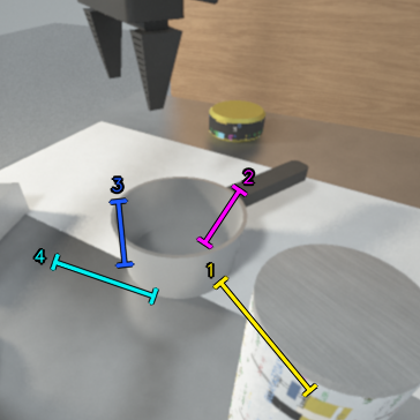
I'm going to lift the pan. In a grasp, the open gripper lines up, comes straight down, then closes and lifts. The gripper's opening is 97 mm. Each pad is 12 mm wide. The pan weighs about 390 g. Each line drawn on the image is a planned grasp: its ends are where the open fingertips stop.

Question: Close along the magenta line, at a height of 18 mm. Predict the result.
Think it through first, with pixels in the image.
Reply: Open fingertips: [204, 242] and [239, 190]
Way in: clear.
The fingers overlap it by 35 mm from their tips.
Width at the pads: 29 mm
Once gripped, the pads press on it about 15° from head-on.
Weight: about 390 g
Center of mass: [186, 237], 49 mm horizontally from the middle of where it's gripped
That's more twist than the pads can resist.
Answer: It swings in the fingers, since they grip too far from its center of mass.
